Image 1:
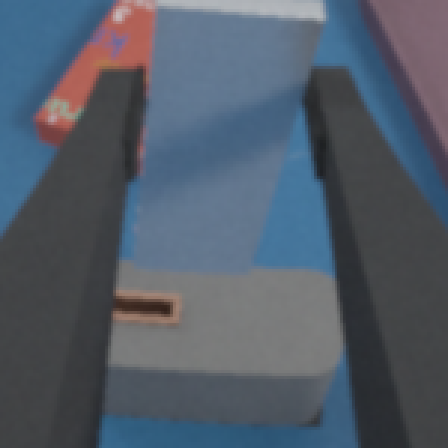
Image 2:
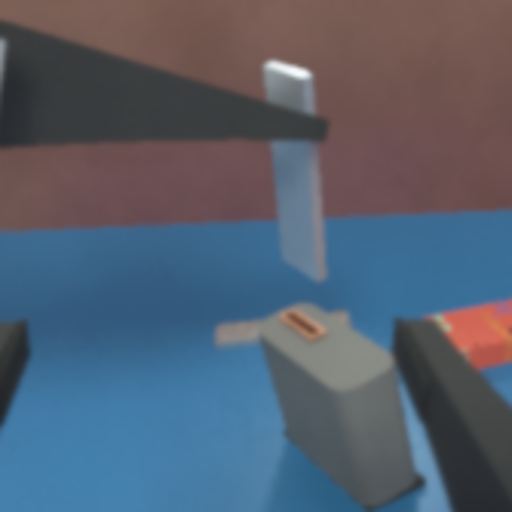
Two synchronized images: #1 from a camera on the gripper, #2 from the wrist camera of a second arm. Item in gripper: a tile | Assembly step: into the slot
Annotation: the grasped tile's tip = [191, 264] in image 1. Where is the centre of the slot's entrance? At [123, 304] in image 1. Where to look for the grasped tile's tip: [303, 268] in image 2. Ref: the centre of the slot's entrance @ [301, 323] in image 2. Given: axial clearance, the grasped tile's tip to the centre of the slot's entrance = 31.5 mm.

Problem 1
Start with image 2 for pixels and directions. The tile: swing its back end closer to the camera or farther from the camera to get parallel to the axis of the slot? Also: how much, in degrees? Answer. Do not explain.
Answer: Farther, 4°

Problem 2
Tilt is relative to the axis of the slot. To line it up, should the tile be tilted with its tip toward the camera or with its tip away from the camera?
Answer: Tilt it 4° with its tip toward the camera.

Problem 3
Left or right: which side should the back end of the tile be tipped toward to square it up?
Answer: Left

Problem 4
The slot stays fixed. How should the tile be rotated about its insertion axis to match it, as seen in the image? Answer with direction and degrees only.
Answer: clockwise 4 degrees

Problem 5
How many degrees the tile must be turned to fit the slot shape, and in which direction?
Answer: 4° clockwise

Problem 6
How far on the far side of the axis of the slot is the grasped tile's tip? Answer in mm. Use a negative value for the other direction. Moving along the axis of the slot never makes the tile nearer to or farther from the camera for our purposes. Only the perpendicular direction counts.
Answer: -16

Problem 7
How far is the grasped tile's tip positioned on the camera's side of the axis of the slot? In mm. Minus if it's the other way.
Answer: 16

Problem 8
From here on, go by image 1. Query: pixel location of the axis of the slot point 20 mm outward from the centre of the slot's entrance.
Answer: [113, 274]

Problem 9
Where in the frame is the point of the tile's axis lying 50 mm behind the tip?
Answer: [219, 117]

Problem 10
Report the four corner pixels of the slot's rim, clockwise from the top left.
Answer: [75, 292], [174, 300], [172, 316], [73, 308]

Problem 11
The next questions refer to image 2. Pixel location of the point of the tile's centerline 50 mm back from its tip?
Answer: [293, 142]

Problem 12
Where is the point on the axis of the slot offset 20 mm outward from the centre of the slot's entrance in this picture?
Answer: [290, 280]

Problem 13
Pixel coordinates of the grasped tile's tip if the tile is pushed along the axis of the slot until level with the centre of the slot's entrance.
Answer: [321, 339]

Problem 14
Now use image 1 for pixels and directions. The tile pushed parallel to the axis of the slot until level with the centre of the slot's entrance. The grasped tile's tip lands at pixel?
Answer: [196, 313]

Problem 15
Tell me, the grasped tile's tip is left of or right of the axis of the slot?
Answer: Right

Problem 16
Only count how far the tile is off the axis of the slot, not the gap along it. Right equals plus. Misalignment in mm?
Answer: 17 mm
